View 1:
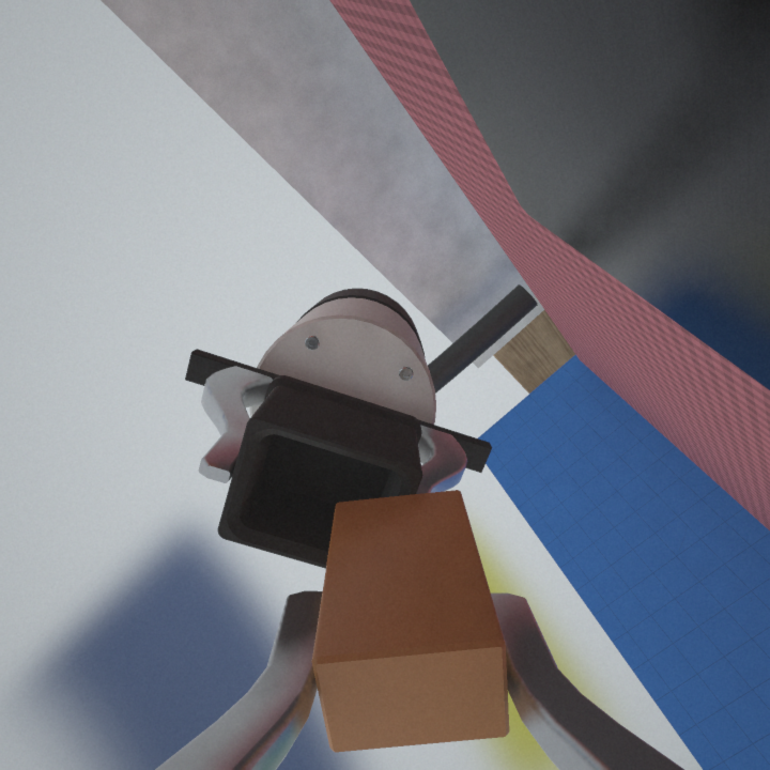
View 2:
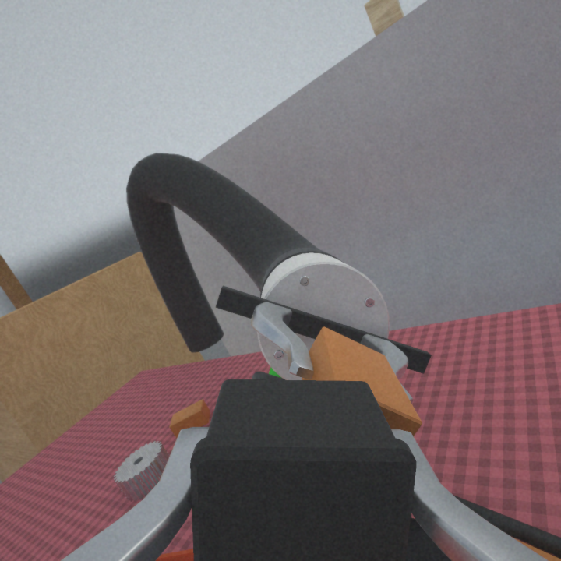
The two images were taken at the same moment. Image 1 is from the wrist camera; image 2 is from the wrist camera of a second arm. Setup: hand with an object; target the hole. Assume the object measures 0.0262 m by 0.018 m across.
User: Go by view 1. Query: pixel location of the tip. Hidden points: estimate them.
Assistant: (402,531)
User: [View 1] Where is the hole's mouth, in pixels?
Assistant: (318,504)
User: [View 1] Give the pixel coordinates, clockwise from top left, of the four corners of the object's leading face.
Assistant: (338,503), (457,490), (462,557), (349,569)
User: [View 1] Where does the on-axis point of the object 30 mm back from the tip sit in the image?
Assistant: (410,646)
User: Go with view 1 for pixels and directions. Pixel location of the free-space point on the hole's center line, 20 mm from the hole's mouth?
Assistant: (302,562)
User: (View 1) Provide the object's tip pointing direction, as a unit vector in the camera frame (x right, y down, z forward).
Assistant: [-0.01, -0.32, 0.95]
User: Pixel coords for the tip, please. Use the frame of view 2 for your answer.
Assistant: (364,430)
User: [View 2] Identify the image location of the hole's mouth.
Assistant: (294,431)
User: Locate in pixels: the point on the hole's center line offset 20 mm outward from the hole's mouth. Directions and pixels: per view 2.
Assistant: (291,392)
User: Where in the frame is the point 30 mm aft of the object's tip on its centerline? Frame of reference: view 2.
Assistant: (346,373)
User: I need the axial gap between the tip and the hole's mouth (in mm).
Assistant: 1.0 mm
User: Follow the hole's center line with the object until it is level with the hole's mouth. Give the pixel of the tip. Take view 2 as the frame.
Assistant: (365,432)
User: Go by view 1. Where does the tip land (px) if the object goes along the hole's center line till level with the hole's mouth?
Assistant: (402,528)
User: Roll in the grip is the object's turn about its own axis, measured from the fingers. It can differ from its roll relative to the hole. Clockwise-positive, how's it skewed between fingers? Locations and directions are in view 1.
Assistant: -8°
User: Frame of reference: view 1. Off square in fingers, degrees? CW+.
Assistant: -8°
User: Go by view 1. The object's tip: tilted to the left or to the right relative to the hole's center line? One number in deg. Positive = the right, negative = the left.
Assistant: -1
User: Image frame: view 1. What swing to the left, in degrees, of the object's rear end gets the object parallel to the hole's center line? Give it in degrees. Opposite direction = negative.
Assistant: 1
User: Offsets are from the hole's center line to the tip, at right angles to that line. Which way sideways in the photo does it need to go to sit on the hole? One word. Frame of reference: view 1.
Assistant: left
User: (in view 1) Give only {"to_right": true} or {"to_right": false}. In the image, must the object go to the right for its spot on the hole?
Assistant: {"to_right": false}
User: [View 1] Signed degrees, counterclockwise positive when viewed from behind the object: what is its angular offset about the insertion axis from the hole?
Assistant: +25
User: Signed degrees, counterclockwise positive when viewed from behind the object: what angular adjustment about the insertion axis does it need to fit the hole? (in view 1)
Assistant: -25
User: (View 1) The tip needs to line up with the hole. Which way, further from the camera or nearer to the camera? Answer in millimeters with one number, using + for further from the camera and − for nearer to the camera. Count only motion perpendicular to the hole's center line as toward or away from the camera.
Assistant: -4.0
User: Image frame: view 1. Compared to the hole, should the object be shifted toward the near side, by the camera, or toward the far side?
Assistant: Toward the near side, 4.0 mm.
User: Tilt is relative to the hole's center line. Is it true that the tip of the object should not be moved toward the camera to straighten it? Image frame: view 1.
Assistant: Yes
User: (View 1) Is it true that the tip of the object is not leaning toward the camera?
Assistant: No
